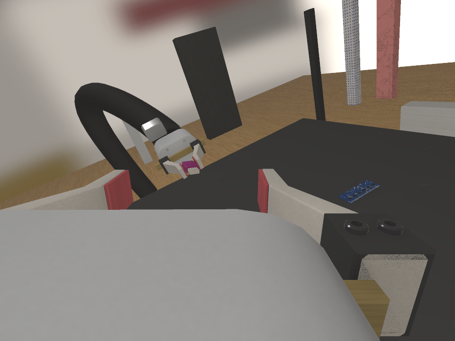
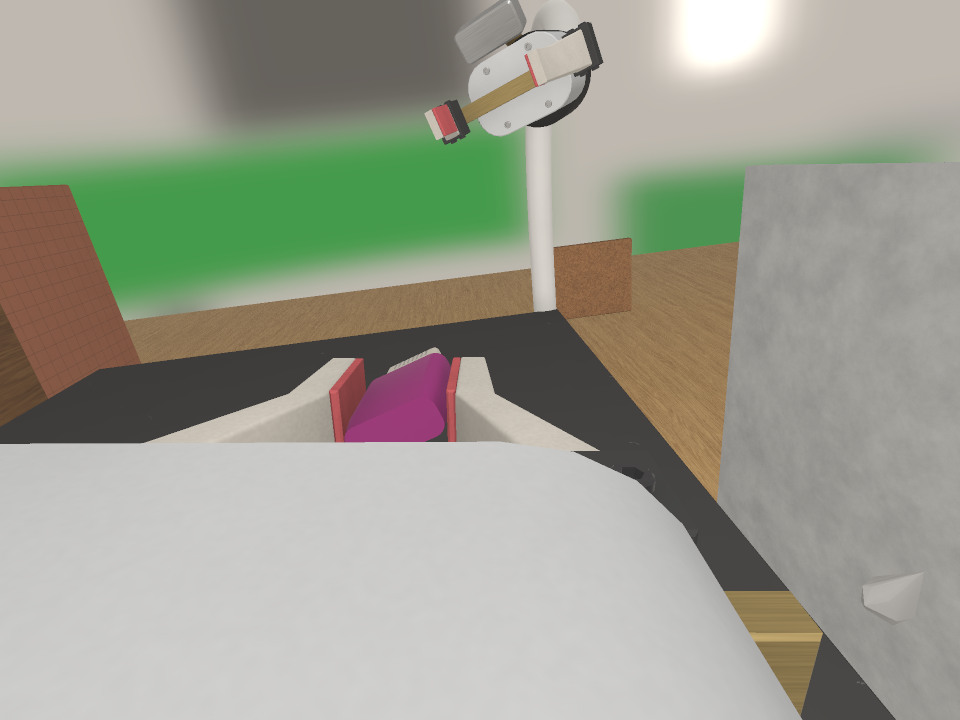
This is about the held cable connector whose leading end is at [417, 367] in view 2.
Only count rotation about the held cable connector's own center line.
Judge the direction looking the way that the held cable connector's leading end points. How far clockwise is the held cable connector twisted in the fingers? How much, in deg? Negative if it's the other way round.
-25
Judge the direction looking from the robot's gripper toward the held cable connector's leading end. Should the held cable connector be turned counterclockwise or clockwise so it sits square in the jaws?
Clockwise
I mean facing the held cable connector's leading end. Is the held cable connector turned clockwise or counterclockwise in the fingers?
Clockwise
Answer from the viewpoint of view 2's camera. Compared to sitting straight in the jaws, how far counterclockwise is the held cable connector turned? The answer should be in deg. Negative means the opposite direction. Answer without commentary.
25
